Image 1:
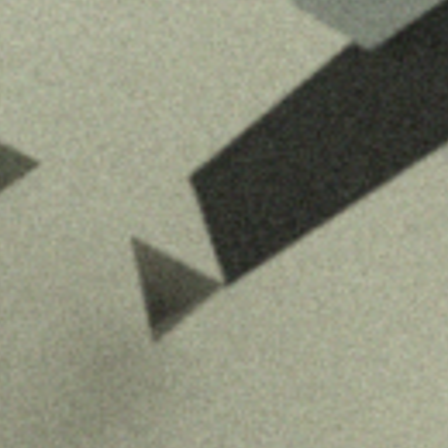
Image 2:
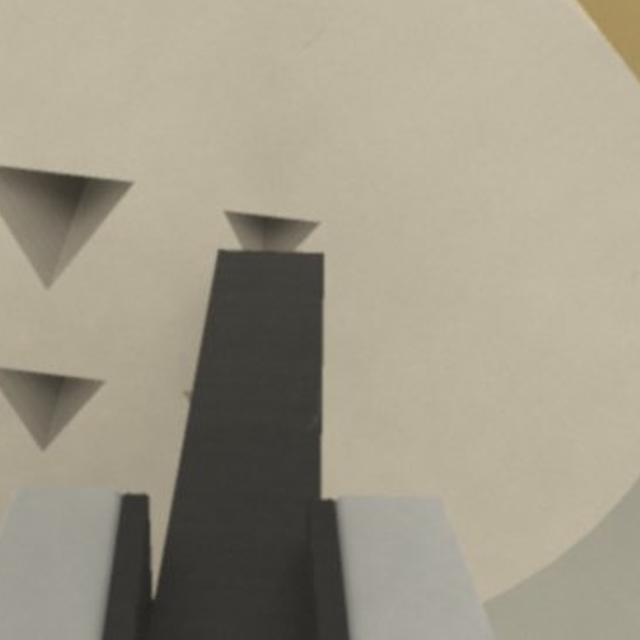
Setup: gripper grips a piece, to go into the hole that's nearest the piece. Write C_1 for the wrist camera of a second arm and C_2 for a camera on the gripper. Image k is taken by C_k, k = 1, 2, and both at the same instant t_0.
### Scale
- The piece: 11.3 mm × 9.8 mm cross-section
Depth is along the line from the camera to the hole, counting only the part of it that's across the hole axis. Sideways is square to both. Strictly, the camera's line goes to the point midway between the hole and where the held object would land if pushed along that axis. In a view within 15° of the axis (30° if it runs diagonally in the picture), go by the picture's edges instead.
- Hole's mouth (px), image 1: (170, 288)
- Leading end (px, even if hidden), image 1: (232, 228)
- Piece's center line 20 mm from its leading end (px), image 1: (338, 152)
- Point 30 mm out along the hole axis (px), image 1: (329, 190)
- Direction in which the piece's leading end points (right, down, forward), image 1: [-0.54, 0.14, 0.83]
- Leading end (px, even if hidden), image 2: (271, 273)
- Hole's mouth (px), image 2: (268, 240)
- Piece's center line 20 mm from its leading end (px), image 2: (259, 396)
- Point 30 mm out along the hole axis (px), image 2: (263, 411)
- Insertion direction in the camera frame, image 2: [0.07, -0.48, 0.87]
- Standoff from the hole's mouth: 11 mm
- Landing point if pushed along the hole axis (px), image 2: (272, 219)
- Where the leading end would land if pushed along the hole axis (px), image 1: (178, 263)

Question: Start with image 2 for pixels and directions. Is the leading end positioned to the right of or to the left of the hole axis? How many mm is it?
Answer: 0 mm

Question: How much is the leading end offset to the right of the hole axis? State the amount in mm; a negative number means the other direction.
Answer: 0

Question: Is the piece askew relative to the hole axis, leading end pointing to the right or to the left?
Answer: Right

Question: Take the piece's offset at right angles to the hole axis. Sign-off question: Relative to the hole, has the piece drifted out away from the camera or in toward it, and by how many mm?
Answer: In toward the camera, 3 mm

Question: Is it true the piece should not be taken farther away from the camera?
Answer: No

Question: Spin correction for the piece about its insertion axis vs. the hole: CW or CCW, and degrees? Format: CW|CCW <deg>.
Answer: CW 8

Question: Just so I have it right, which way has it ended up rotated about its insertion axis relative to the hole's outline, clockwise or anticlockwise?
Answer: Anticlockwise

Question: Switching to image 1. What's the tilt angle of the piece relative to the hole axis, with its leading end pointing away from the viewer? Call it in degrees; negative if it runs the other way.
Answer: 2

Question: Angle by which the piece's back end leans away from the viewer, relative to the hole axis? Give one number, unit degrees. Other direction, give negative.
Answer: -2
